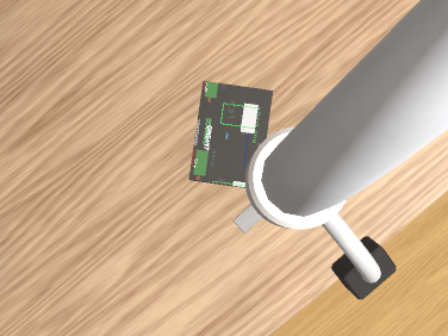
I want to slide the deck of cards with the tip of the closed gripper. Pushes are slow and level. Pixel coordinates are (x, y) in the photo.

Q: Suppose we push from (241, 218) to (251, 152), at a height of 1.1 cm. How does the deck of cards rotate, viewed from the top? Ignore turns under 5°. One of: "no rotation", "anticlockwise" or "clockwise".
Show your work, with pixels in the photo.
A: In the photo, it goes mostly up.
The center of mass is at (230, 135).
The push's line passes right of the center of mass.
Pushing up, right of the center of mass, turns it counterclockwise.
Answer: anticlockwise
